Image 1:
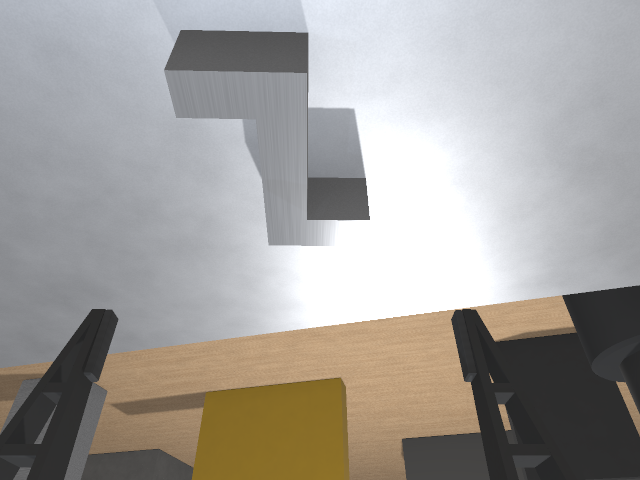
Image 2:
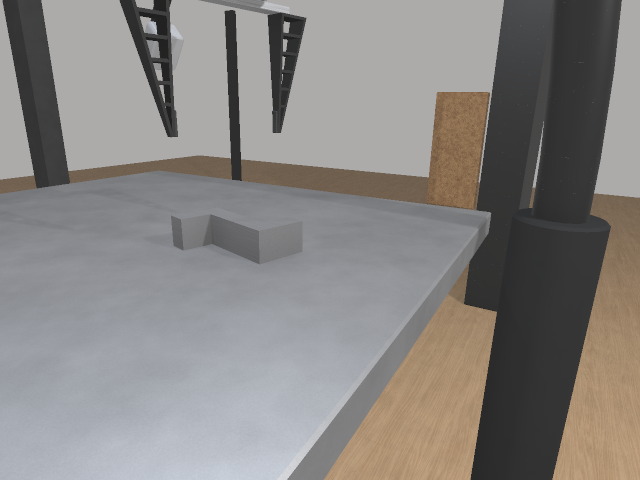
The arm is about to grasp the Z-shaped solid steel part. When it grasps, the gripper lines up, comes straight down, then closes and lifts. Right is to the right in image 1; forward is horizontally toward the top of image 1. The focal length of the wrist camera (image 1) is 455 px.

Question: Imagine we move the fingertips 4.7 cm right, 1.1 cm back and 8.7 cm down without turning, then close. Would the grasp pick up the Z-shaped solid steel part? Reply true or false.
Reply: false
